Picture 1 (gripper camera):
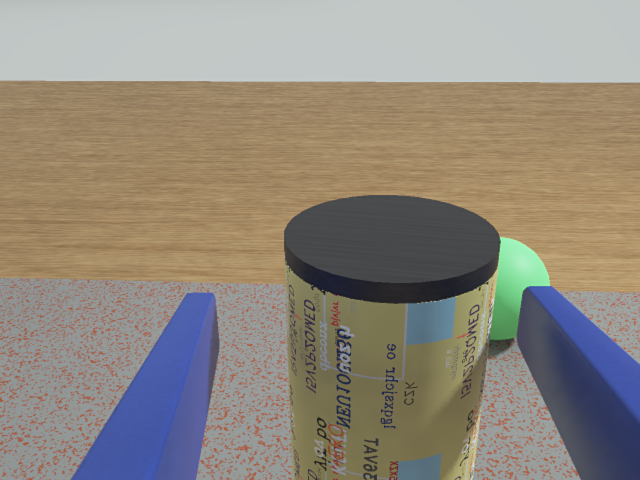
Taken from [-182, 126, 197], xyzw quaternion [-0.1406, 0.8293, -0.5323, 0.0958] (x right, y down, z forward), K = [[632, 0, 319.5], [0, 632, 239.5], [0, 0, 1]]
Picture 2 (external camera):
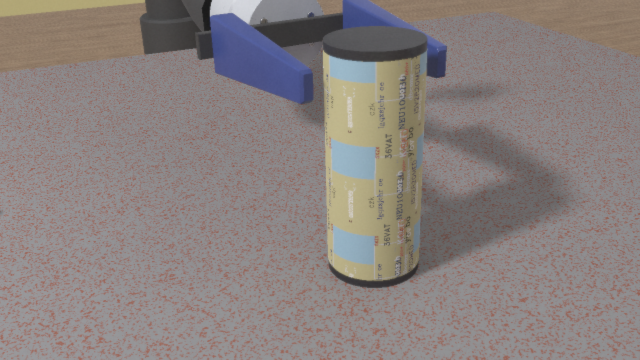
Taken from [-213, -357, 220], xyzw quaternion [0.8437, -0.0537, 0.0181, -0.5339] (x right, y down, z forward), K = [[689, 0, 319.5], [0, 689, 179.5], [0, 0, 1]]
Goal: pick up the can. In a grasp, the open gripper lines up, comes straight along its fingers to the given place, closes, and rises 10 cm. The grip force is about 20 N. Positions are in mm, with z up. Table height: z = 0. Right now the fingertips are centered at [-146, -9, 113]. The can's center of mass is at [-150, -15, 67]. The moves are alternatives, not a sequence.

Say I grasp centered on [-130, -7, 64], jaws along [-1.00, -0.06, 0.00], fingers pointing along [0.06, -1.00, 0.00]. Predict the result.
A finger hits the can on the way in.

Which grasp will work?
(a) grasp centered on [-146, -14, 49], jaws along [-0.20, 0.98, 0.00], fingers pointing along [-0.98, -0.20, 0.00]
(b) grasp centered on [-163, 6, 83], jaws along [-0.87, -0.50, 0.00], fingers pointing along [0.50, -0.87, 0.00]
(a)

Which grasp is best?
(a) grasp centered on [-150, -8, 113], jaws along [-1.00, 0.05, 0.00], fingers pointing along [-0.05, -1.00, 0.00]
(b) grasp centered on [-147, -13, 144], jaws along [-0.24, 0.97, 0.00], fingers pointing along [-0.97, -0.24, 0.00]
(a)

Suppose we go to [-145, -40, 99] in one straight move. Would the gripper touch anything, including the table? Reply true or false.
false

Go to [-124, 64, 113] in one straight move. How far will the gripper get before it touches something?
All the way

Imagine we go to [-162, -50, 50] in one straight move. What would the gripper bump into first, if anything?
The can
